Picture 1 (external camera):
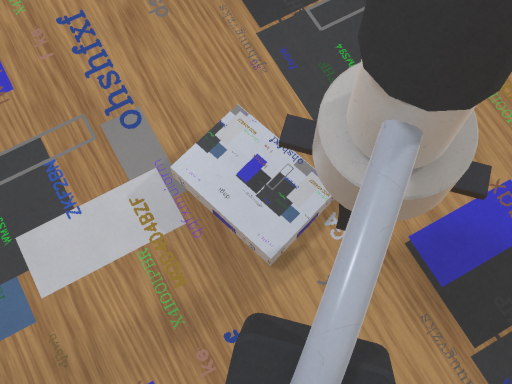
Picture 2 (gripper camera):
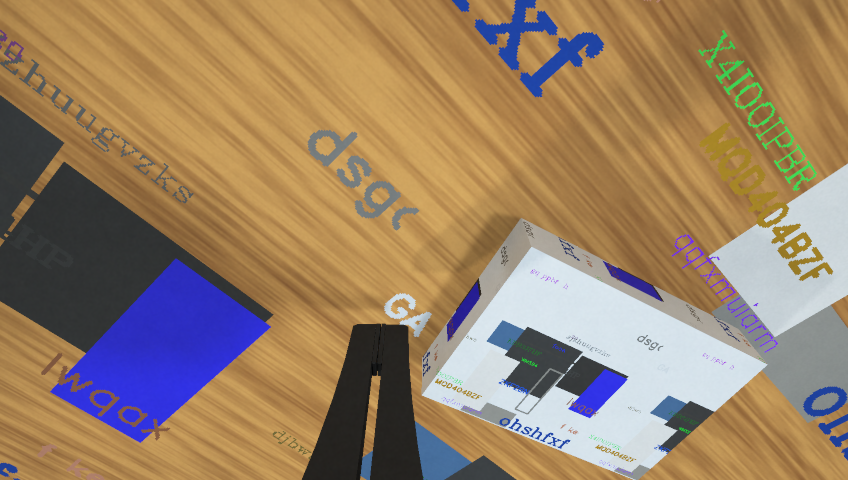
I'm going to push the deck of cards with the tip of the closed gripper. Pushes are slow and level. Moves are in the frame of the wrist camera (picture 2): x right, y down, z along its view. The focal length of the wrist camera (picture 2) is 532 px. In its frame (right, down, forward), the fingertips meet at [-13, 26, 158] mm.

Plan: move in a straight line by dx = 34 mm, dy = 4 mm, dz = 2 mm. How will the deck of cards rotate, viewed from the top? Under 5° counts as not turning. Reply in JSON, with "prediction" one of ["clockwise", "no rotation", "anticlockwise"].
{"prediction": "no rotation"}

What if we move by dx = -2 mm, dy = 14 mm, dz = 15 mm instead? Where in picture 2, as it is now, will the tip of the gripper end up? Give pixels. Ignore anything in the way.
[379, 363]

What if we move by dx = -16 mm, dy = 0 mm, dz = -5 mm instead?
[324, 332]
